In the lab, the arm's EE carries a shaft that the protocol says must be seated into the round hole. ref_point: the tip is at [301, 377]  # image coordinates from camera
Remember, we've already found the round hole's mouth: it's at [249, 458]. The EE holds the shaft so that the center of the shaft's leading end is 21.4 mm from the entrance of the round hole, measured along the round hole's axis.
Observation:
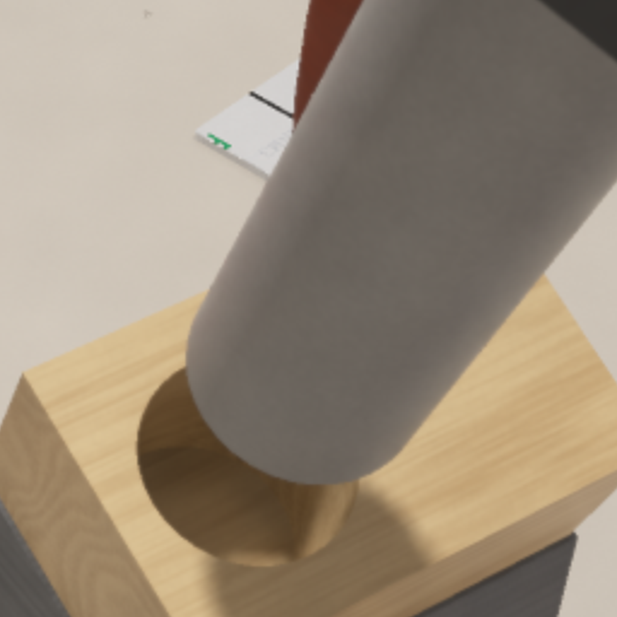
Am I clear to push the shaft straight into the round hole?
Yes. It's lined up and straight, so push it straight in.
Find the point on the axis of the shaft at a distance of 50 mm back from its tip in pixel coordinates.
[465, 129]
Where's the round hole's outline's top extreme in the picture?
[245, 355]
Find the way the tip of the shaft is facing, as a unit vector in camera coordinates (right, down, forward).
[-0.19, 0.32, 0.93]
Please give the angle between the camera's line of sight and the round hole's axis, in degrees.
29.9°
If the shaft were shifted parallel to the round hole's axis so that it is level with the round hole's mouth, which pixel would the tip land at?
[248, 458]
